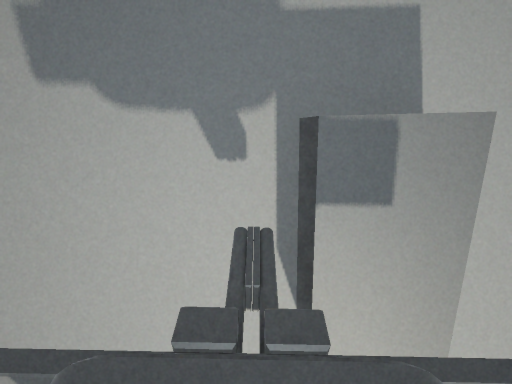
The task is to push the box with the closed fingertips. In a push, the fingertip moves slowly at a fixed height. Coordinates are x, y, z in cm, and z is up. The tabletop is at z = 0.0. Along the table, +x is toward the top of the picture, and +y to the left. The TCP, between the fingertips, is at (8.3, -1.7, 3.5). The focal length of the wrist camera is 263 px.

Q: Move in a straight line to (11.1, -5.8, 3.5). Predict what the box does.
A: It slides, and turns clockwise by about 25° (seen from above).

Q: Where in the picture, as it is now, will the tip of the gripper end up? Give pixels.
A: (356, 172)

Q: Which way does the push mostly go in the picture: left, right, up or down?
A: right

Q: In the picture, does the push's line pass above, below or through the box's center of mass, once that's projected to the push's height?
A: Above it

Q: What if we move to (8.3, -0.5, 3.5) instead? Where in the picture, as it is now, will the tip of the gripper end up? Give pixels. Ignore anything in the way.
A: (224, 238)

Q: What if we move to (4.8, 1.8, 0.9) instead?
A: (191, 275)
